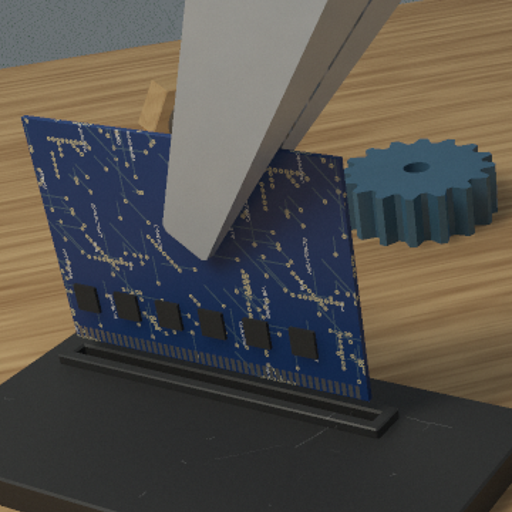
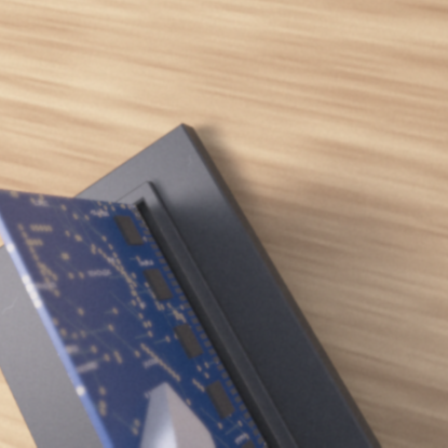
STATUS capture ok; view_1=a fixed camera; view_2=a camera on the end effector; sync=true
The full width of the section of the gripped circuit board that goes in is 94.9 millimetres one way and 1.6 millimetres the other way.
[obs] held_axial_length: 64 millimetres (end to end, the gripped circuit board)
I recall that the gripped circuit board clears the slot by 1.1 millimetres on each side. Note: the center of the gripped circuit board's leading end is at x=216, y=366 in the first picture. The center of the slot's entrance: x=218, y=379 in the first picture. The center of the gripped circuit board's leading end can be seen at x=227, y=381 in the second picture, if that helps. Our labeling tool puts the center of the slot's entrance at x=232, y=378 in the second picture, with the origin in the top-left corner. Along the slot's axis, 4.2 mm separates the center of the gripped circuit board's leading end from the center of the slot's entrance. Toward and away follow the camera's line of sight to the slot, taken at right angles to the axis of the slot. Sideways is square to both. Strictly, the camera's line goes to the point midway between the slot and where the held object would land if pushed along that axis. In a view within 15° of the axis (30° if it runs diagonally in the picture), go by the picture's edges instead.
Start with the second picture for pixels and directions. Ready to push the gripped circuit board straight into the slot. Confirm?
Yes. It's lined up and straight, so push it straight in.
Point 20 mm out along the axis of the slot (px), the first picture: x=206, y=313
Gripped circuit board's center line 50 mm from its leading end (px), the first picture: x=181, y=190
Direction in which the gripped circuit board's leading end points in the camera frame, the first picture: [0.08, 0.83, 0.55]
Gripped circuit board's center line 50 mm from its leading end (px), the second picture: x=143, y=427
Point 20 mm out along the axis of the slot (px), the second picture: x=206, y=393
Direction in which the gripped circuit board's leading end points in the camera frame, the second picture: [0.29, 0.14, 0.95]
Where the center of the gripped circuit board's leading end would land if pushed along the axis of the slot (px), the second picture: x=233, y=378
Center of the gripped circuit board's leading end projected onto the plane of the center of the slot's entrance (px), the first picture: x=219, y=379
